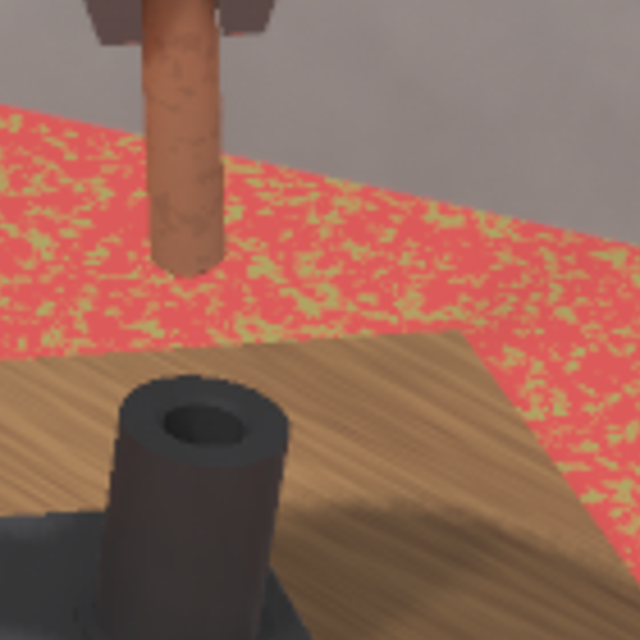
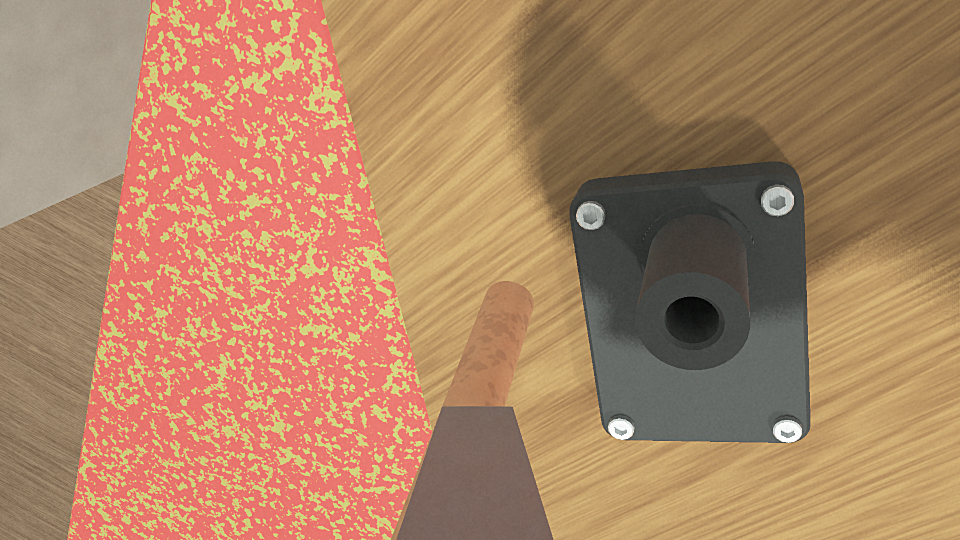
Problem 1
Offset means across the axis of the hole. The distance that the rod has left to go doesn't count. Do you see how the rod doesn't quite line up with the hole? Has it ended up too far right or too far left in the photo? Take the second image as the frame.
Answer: It's ended up too far left.
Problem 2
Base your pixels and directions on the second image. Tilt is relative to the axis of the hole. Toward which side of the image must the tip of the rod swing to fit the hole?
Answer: Right
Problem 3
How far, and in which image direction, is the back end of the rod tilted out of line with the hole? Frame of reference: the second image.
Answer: 4.3° to the right
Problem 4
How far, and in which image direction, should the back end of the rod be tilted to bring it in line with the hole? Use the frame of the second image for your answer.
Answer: 4.3° to the left
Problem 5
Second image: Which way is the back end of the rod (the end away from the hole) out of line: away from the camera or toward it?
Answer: Away from the camera
